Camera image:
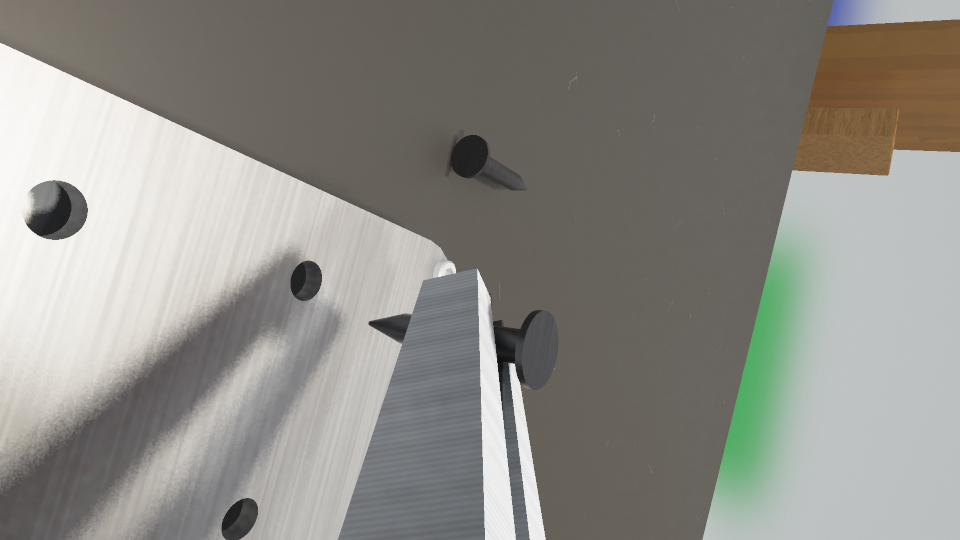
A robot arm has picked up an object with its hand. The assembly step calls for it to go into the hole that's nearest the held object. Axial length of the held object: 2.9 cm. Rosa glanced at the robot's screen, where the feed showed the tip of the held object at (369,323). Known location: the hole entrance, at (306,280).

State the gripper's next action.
Tilt the object's rear end 4.1° down in the image, pivoting on its leading end. Move the object 4.1 mm up in the image and 3.9 mm closer to the camera. Then push it straight in.
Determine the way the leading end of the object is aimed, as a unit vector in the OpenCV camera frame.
[-0.84, -0.07, 0.53]
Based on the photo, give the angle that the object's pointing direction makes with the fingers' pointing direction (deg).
65.2
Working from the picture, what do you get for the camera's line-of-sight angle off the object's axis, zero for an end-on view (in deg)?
48.7
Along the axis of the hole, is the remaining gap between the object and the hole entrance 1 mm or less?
no
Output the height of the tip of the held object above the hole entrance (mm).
11.5
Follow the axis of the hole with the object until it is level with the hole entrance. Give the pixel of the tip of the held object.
(317,309)
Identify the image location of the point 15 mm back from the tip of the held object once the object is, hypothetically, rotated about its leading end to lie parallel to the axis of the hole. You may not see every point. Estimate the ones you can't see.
(448,343)
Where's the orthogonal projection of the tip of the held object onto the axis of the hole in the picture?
(359,292)
